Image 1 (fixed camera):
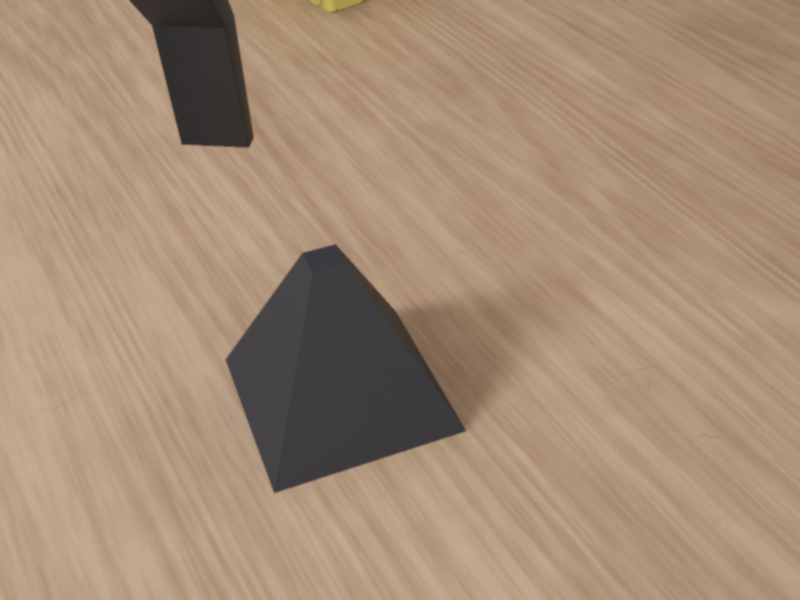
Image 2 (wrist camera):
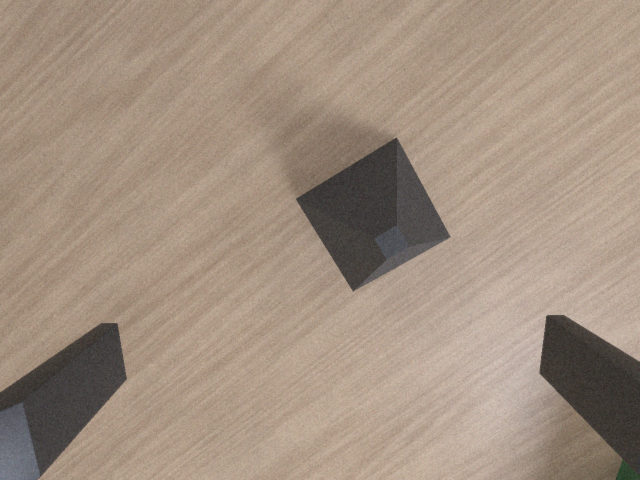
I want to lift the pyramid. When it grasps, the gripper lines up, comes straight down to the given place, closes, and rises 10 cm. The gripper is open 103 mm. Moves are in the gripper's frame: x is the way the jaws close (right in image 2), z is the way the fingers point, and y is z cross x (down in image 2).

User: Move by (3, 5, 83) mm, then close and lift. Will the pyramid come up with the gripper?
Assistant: No

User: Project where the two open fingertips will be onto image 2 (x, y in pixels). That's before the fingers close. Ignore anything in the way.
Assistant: (225, 269) and (446, 264)

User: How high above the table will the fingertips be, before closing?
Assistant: 25 mm

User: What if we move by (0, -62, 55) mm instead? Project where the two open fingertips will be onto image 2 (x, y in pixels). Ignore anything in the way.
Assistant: (179, 113) and (472, 104)

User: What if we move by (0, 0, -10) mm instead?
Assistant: (99, 374) and (567, 367)
